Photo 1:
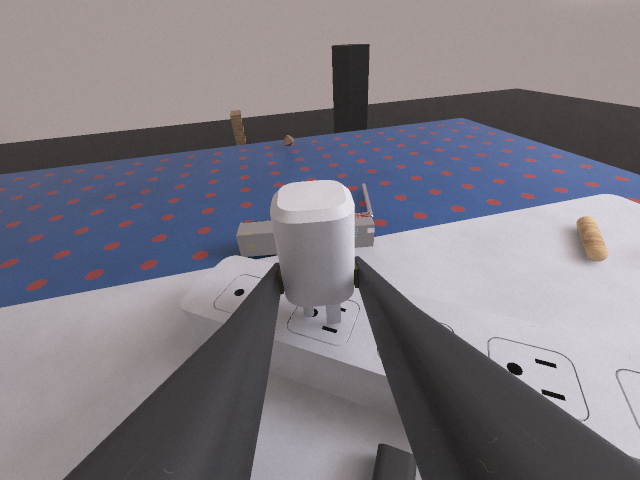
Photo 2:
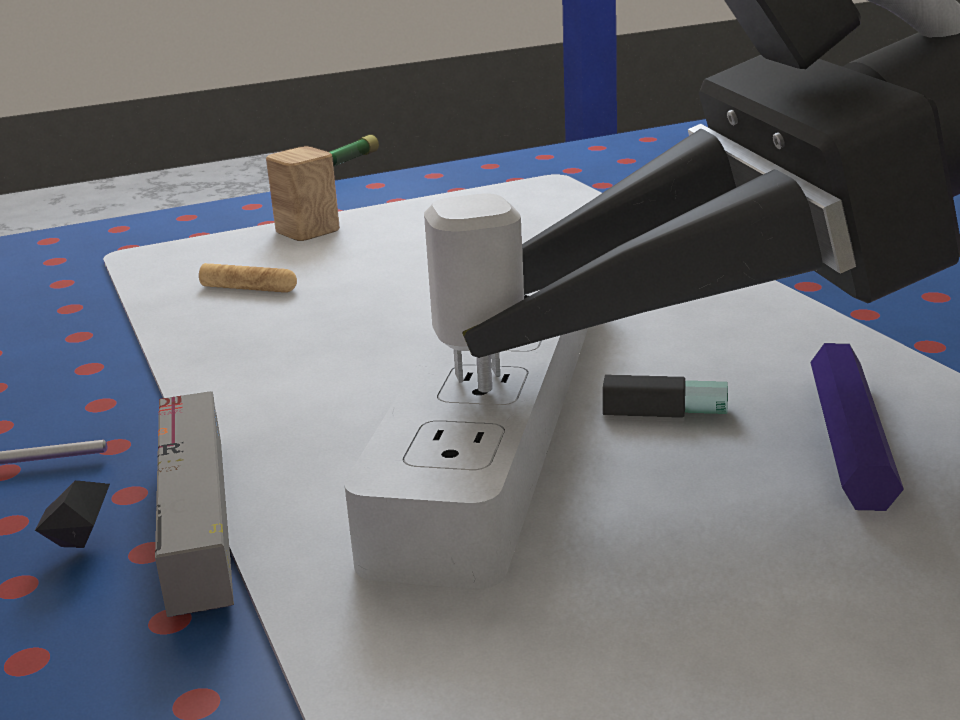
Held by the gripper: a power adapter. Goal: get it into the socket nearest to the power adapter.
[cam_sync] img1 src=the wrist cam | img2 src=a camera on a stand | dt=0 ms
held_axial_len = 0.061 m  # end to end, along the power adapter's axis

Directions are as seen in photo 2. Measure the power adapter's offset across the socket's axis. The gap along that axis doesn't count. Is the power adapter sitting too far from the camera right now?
No
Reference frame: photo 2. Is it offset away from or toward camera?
Toward
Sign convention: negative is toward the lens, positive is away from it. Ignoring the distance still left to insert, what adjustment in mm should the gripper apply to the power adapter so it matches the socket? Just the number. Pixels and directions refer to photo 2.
1.1
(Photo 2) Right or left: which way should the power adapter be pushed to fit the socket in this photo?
It should be pushed to the right.
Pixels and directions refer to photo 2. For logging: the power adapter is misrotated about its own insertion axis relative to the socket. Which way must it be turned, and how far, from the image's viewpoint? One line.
clockwise 25.4 degrees
